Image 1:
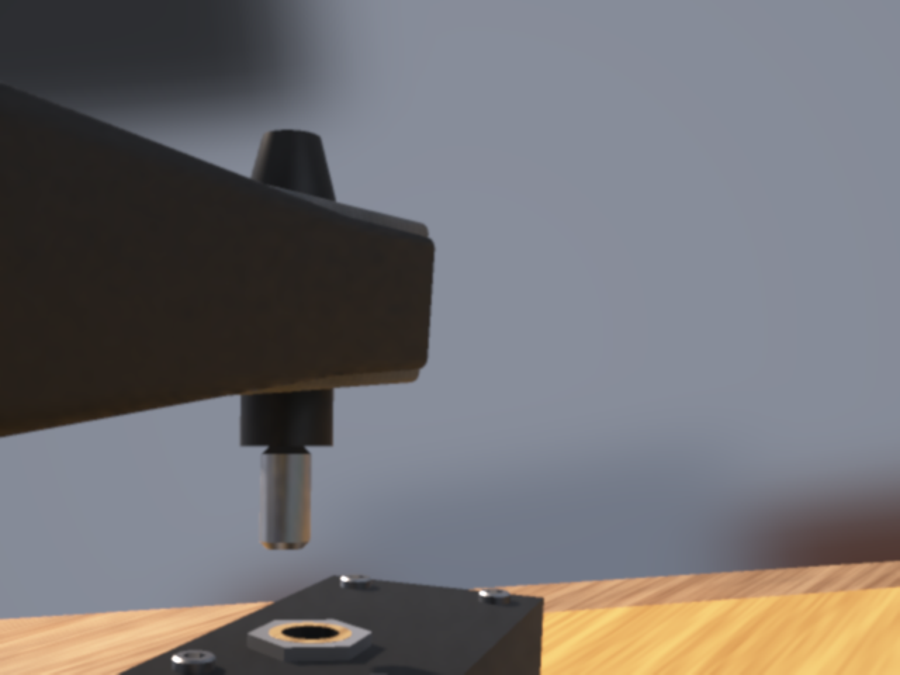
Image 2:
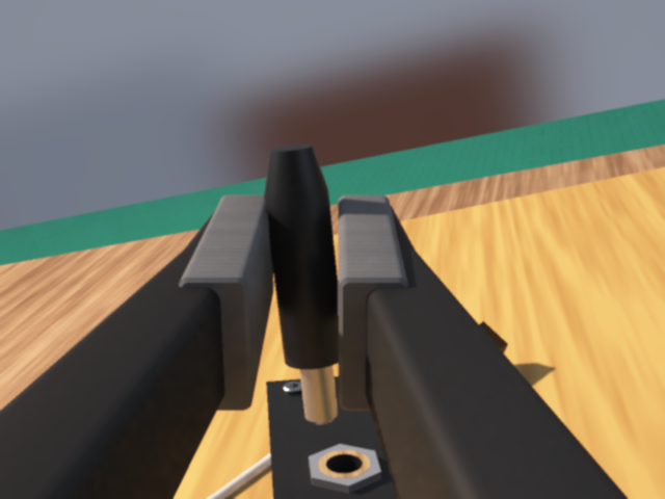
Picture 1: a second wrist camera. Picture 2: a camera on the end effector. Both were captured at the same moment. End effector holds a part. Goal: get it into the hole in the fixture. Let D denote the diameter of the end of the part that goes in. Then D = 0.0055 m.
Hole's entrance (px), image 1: (310, 632)
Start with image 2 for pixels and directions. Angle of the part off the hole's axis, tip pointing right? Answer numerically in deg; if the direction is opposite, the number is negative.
4
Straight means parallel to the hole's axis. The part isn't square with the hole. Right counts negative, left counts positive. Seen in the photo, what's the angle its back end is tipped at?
4°
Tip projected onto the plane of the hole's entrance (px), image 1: (280, 629)
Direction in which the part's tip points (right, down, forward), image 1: [0.00, 1.00, -0.09]
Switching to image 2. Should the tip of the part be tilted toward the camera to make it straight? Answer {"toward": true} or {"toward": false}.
{"toward": false}
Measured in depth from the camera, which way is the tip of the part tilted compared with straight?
Toward the camera
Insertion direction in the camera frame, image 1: [-0.05, 1.00, -0.01]
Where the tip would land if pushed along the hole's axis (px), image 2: (323, 465)
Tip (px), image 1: (284, 548)
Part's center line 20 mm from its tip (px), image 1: (287, 364)
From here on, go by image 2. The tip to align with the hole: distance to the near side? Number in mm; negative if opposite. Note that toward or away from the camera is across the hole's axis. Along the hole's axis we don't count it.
0
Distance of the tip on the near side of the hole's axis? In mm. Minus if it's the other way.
0
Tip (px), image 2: (322, 419)
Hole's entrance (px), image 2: (344, 463)
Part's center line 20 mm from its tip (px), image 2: (309, 305)
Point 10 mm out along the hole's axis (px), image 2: (342, 411)
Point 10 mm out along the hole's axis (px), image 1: (315, 539)
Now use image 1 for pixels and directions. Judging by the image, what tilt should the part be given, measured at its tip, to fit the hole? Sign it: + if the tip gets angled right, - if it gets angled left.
-2°
